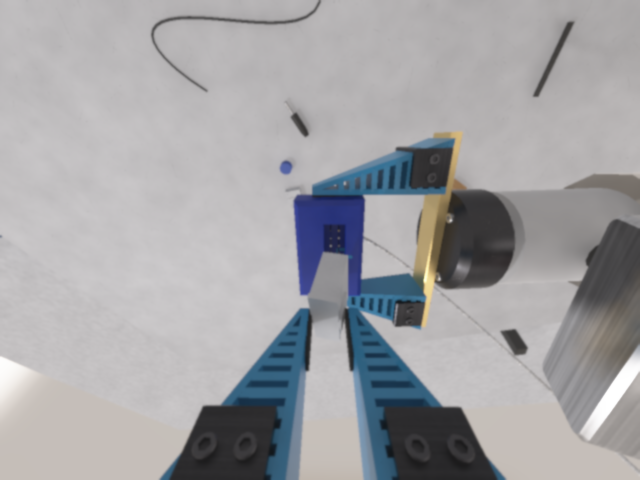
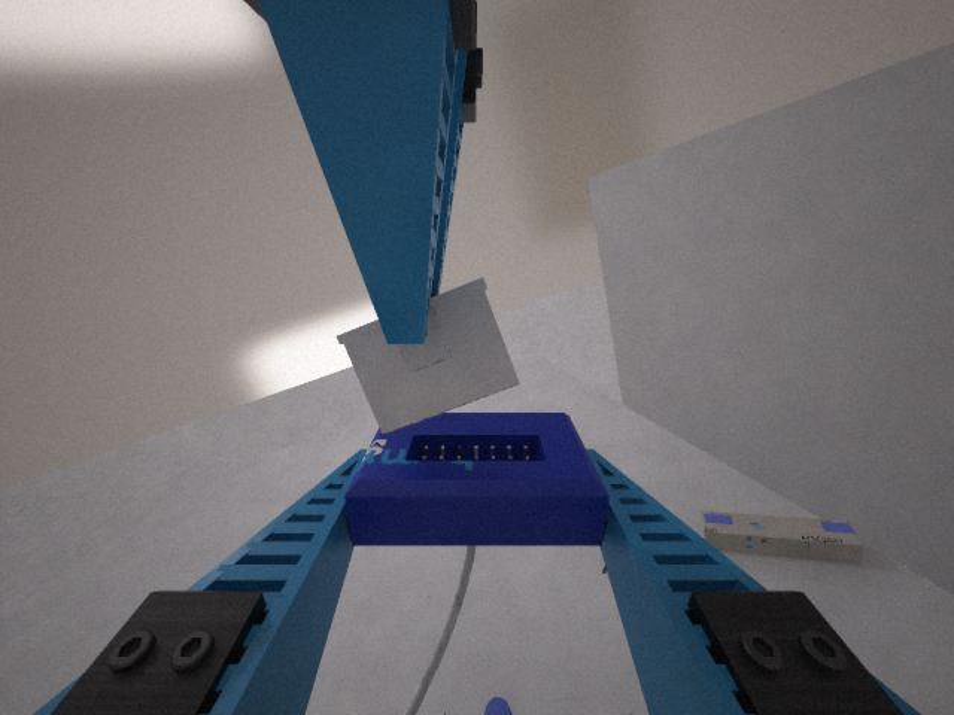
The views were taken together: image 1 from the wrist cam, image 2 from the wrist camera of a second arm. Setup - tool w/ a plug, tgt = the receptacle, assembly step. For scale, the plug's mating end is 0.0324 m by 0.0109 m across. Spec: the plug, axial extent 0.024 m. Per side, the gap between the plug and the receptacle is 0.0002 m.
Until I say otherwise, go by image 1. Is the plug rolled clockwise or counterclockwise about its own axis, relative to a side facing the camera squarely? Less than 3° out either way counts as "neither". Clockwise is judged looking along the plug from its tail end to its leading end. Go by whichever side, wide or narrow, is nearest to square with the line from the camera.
Counterclockwise

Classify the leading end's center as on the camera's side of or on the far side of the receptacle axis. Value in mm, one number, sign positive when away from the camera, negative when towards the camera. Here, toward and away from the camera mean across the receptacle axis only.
+5

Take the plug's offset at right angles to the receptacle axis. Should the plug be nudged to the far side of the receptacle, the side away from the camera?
No

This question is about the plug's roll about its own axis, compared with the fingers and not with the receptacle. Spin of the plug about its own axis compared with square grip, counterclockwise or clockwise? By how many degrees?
3° counterclockwise

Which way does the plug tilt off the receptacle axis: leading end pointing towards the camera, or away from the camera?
Towards
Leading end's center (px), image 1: (336,275)
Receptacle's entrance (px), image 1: (334,254)
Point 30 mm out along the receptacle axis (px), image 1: (335,287)
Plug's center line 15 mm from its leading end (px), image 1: (330,303)
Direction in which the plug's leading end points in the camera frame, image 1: [0.25, -0.69, 0.68]
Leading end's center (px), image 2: (453,404)
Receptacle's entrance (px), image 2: (476,446)
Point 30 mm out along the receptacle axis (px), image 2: (475,329)
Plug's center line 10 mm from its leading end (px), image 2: (437,364)
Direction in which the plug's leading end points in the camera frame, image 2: [0.36, 0.93, 0.10]
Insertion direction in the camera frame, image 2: [0.00, 0.94, 0.34]
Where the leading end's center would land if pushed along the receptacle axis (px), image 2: (454,448)
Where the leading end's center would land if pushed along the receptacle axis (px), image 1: (336,263)
